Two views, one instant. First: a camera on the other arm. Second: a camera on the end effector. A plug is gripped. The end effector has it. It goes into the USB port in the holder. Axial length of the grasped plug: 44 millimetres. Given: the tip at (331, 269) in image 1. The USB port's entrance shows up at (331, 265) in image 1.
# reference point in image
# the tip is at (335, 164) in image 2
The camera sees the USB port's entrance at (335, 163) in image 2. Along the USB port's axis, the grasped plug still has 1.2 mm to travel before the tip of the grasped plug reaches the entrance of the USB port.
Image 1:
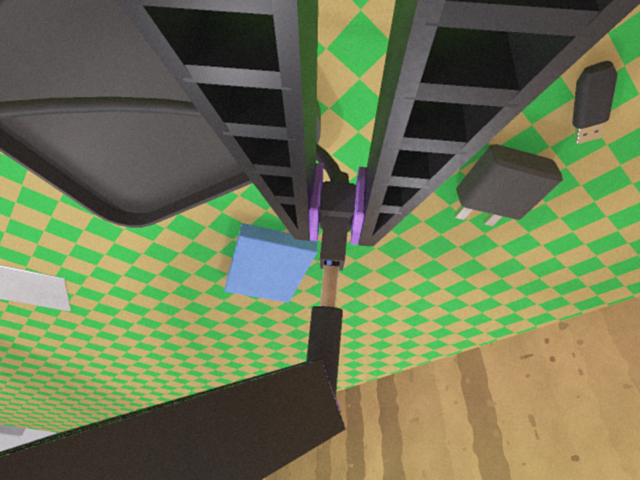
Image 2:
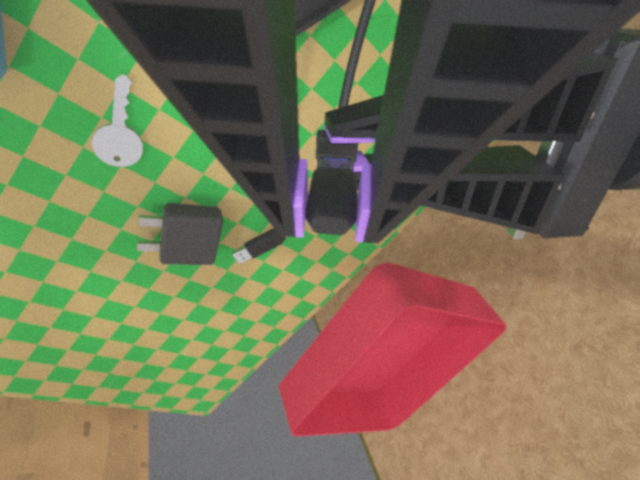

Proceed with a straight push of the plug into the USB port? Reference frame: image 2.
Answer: Yes. It's lined up and straight, so slide it straight in.
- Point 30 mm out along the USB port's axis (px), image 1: (322, 368)
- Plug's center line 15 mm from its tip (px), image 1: (326, 319)
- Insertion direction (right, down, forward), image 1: [0.10, -0.96, 0.26]
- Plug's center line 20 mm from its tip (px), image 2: (333, 188)
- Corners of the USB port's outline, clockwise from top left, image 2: (320, 156), (351, 159), (350, 170), (319, 168)
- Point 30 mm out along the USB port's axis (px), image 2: (332, 201)
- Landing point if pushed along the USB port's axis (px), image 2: (335, 163)
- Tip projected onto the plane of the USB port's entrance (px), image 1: (331, 265)
